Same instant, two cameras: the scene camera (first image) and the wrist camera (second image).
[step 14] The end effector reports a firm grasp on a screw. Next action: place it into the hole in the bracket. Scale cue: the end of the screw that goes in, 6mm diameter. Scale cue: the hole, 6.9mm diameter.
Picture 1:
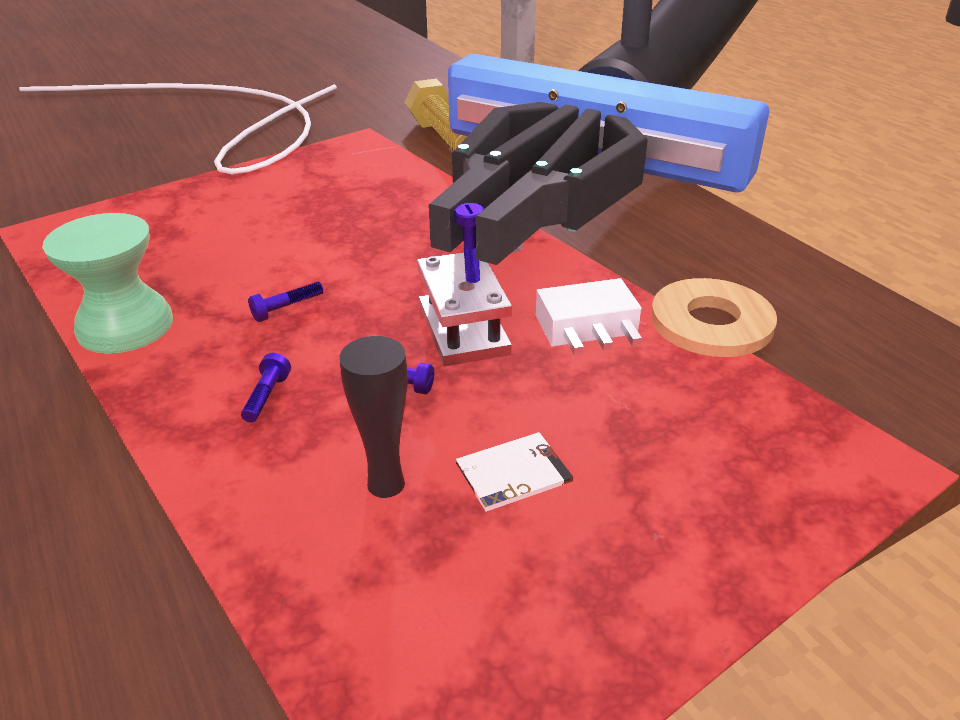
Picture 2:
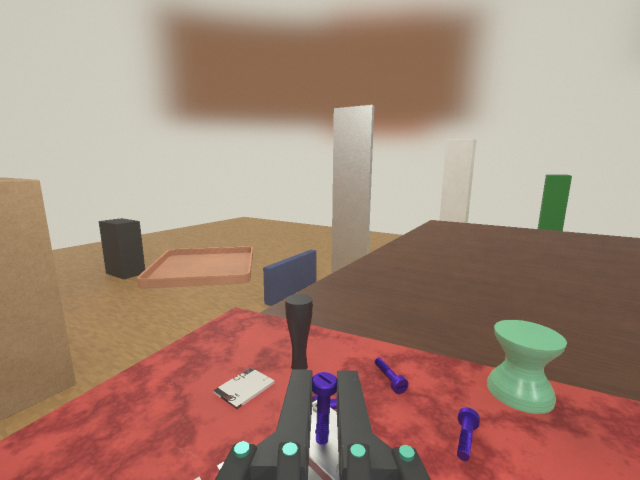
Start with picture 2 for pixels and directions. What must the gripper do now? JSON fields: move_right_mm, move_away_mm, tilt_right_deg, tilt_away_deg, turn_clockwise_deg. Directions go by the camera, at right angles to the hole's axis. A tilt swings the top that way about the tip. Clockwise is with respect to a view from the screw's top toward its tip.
{"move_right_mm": 0.0, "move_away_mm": 5.2, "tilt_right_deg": -2, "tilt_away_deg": -1, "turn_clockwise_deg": 0}
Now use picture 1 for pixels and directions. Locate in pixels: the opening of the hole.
[466, 286]
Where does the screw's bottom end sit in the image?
[472, 279]
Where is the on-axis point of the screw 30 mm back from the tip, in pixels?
[469, 211]
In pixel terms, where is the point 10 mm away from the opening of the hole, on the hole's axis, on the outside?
[466, 264]
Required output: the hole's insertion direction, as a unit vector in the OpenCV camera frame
[0.01, 0.80, 0.61]
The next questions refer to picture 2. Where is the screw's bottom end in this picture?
[322, 440]
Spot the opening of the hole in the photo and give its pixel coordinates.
[322, 431]
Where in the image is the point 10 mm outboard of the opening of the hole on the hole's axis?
[322, 413]
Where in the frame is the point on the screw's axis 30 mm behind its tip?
[324, 380]
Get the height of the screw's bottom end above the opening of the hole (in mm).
0.2 mm
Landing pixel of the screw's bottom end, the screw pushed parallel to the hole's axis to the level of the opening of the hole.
[322, 440]
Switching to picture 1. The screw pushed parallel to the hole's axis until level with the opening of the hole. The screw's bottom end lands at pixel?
[472, 280]
